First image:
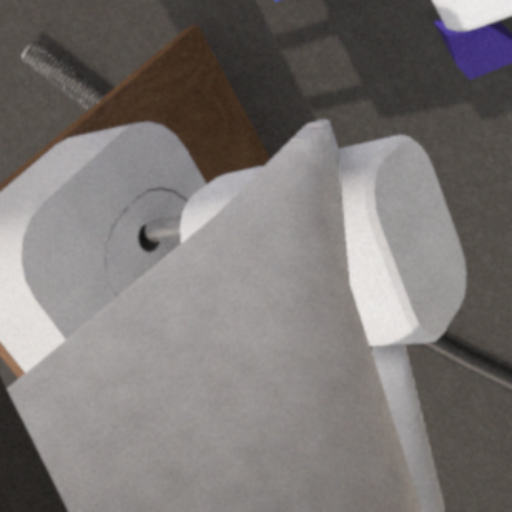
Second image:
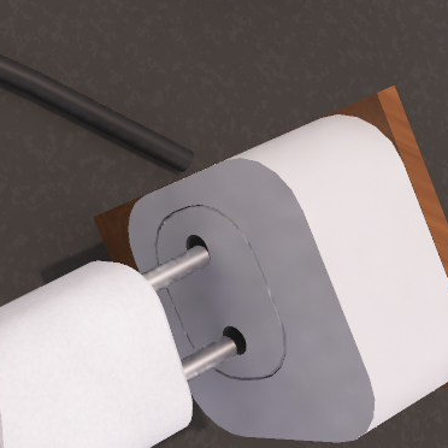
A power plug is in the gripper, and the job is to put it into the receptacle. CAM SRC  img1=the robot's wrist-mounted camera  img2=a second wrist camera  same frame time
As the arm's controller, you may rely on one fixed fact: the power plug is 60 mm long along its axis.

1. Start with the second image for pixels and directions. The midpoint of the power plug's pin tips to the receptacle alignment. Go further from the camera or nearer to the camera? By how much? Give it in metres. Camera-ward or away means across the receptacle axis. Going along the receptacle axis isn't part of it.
Further, 0.001 m

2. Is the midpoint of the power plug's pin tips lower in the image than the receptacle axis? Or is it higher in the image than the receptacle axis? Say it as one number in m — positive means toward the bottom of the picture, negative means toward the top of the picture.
0.001

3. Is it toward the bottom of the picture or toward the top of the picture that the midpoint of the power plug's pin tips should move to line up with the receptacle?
Up

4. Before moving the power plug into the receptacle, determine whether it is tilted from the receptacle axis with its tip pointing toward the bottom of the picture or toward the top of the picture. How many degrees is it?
Up, 1 deg

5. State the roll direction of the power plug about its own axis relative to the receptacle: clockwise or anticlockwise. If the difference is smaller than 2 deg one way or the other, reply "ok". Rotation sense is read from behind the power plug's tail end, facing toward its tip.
Clockwise

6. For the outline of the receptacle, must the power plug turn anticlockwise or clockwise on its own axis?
Anticlockwise

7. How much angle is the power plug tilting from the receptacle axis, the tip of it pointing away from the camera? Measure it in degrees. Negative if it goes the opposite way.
-4

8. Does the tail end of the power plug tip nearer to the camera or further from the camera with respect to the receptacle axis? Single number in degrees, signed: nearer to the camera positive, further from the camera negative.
-4

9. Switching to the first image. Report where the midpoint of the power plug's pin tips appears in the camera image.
(169, 271)

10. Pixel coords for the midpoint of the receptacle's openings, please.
(171, 272)

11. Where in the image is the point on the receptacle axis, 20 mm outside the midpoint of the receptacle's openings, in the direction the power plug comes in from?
(241, 269)

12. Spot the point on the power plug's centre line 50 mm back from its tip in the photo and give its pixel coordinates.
(371, 243)

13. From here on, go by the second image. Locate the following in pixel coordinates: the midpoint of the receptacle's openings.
(215, 295)

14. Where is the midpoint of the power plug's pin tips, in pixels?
(217, 300)

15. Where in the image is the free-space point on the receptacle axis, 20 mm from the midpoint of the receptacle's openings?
(134, 336)

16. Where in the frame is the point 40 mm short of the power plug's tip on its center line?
(42, 394)

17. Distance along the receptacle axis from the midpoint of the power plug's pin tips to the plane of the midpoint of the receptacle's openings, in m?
0.001 m

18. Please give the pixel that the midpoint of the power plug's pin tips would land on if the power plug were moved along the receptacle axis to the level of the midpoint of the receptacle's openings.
(220, 299)

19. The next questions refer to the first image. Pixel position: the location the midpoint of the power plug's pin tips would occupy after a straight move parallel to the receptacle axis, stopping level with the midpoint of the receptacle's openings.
(167, 271)

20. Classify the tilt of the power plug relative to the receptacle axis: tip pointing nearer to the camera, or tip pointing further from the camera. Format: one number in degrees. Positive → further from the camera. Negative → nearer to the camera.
-2

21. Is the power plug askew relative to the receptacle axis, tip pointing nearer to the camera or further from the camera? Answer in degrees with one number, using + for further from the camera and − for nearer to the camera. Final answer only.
-2
